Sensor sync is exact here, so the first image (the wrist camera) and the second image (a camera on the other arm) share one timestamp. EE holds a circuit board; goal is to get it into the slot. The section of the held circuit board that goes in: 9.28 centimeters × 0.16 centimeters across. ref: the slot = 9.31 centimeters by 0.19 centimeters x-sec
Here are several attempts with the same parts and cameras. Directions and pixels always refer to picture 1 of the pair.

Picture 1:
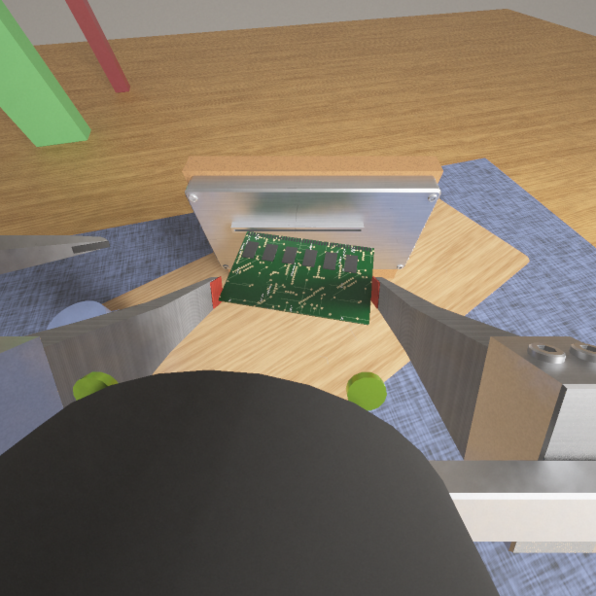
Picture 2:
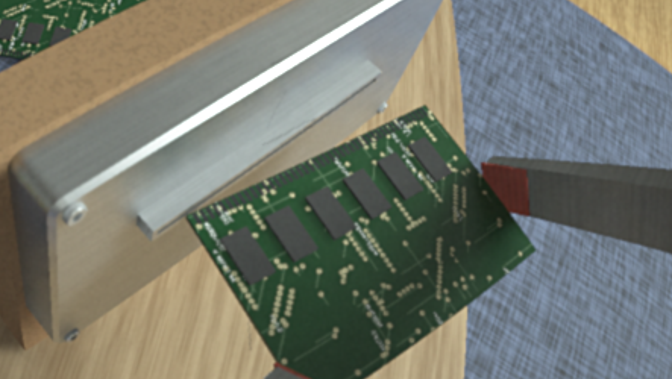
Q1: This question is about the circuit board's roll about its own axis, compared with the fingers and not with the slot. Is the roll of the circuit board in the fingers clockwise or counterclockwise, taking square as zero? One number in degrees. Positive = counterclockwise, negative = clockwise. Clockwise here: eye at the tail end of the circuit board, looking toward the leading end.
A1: 0

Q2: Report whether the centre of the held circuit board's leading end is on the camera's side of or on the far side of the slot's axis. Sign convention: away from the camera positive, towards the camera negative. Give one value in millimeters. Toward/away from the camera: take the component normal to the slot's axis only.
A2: 1

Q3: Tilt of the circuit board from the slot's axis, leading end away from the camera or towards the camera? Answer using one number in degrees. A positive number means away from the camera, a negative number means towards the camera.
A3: -2
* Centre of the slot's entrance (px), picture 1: (297, 230)
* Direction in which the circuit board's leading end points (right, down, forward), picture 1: [0.18, -0.84, 0.51]

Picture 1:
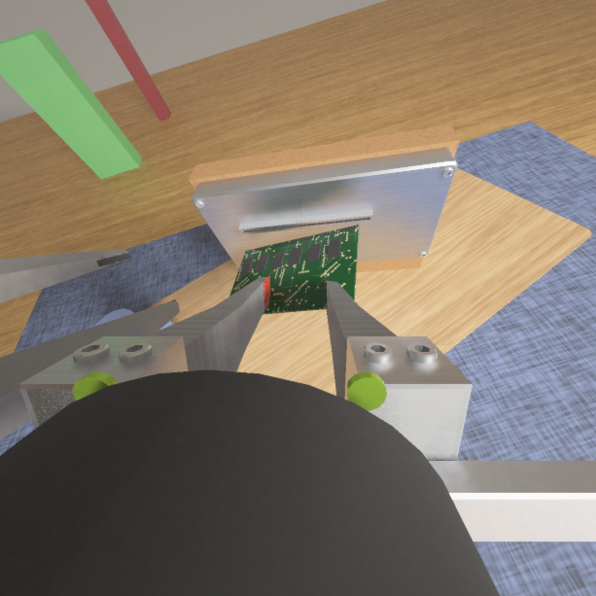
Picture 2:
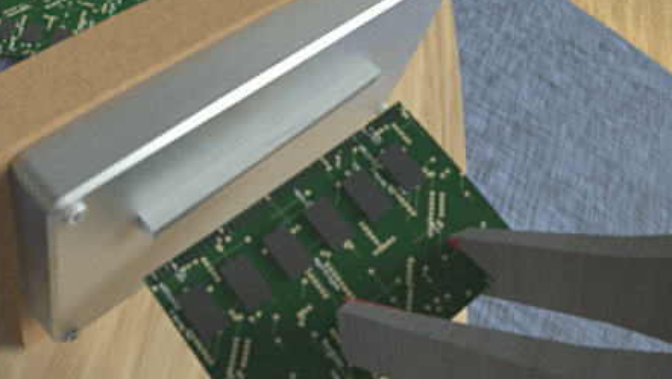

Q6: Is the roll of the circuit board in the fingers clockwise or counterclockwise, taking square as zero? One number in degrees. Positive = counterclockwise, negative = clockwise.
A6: 26

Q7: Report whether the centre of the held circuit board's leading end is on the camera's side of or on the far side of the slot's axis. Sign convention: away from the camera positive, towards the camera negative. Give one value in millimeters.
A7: 8

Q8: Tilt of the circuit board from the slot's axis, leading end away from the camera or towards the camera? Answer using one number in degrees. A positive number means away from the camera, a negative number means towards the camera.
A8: -2
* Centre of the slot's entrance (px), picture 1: (303, 225)
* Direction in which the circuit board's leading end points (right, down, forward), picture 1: [0.14, -0.85, 0.50]

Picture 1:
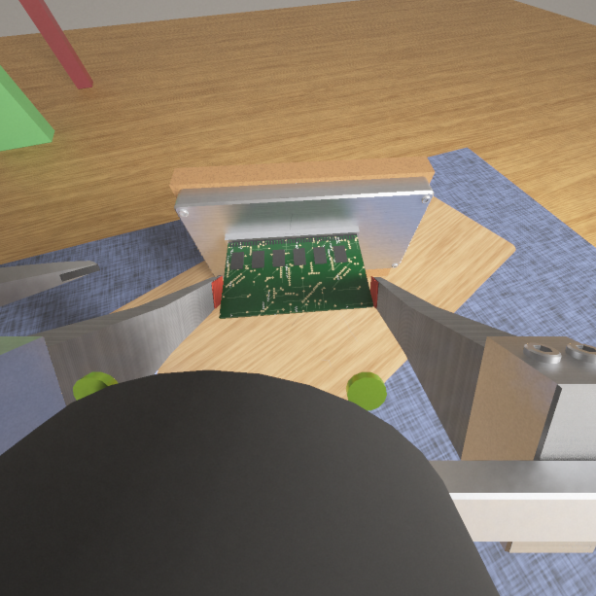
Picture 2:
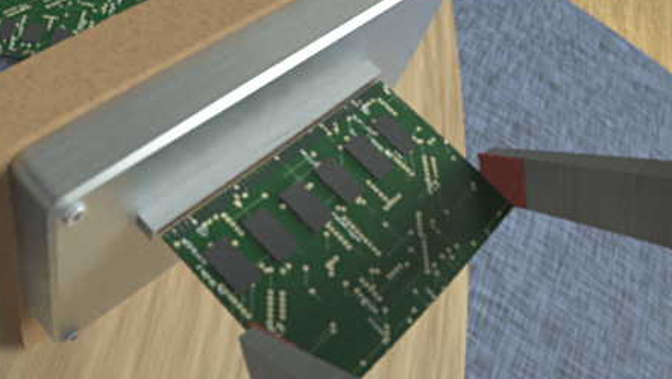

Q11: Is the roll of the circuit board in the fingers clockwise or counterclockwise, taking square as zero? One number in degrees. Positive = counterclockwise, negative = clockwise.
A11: 0

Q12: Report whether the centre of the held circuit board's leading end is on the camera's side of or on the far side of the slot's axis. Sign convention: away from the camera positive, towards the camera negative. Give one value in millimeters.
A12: 0

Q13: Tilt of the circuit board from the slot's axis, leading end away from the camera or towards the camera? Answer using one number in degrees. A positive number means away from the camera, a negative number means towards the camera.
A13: 0
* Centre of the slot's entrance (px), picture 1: (293, 238)
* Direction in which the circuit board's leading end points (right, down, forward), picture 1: [-0.08, -0.85, 0.52]

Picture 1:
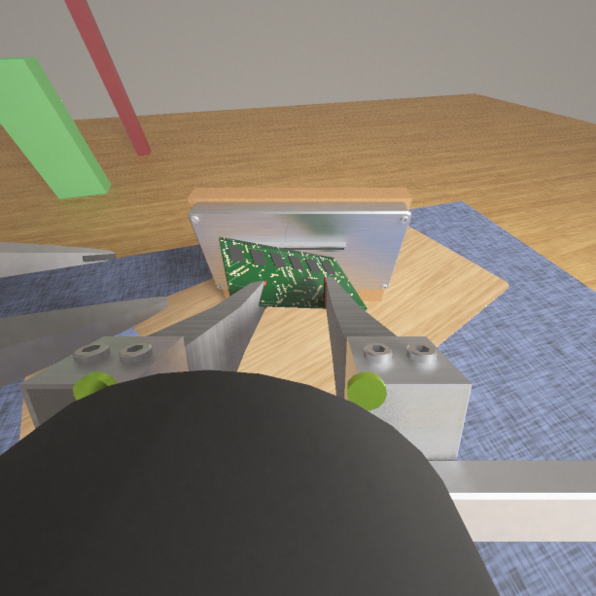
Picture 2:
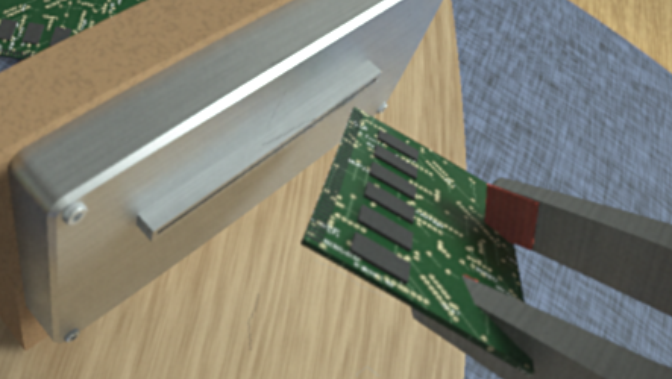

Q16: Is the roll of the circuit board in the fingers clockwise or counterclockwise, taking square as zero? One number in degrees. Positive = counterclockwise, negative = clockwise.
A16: -27

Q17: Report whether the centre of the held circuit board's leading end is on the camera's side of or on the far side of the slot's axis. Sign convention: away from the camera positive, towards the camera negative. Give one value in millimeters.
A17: -11
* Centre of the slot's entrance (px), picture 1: (286, 249)
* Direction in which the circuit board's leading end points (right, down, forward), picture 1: [-0.35, -0.70, 0.63]

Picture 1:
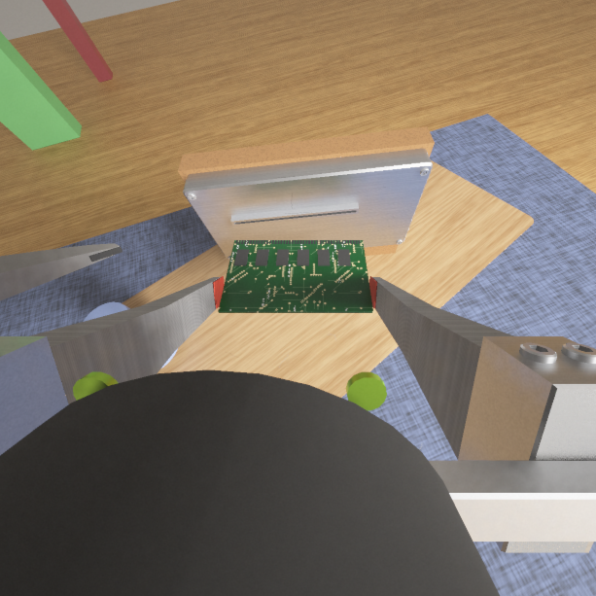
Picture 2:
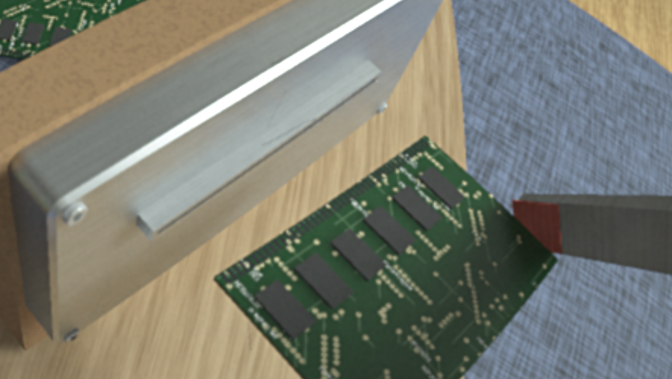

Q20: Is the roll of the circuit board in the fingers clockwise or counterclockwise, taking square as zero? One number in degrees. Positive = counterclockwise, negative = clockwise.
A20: 0

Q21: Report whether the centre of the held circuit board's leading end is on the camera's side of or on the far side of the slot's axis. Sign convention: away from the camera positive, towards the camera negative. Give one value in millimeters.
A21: 2

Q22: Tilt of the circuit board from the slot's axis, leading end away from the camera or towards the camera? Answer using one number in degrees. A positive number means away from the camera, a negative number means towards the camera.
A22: 5
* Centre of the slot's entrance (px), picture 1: (294, 217)
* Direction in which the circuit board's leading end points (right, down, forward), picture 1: [0.00, -0.84, 0.54]

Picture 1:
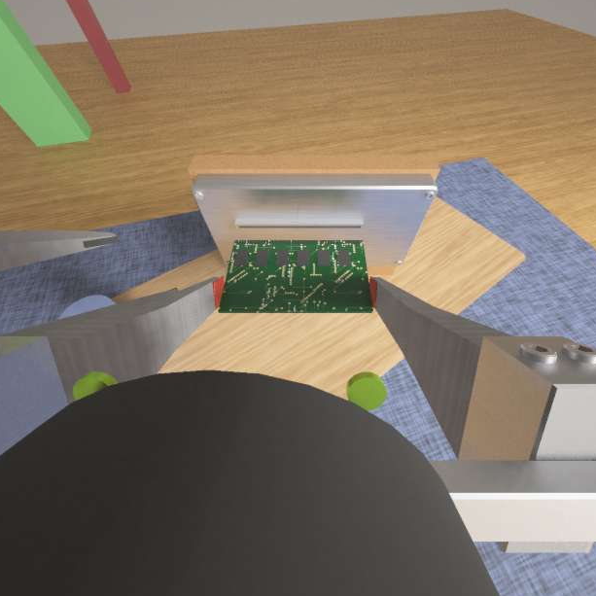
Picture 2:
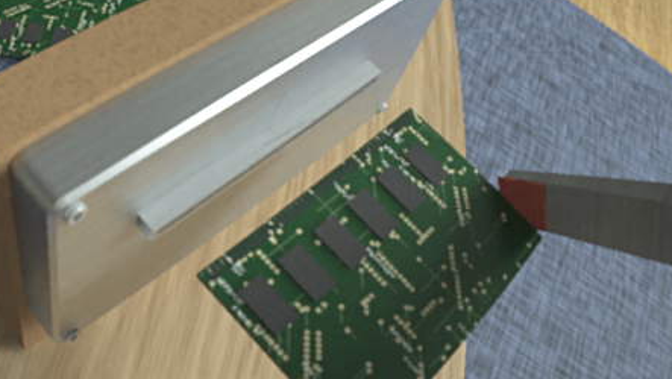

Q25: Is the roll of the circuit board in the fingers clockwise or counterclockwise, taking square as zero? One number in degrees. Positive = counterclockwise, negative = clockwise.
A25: 0

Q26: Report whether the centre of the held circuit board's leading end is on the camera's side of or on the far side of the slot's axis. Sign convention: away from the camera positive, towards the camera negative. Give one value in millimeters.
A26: 0

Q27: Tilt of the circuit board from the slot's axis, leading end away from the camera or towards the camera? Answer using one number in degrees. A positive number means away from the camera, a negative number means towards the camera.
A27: 0
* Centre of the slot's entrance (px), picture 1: (299, 226)
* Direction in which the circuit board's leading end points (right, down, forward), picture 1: [0.00, -0.84, 0.54]
